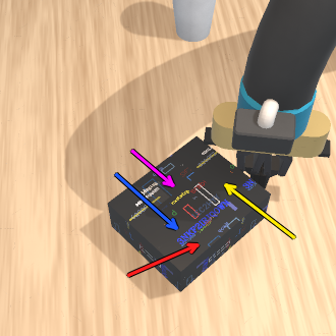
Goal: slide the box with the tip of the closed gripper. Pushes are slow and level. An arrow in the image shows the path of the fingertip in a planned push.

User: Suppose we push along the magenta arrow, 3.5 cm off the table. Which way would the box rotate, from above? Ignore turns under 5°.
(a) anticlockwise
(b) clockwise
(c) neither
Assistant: c
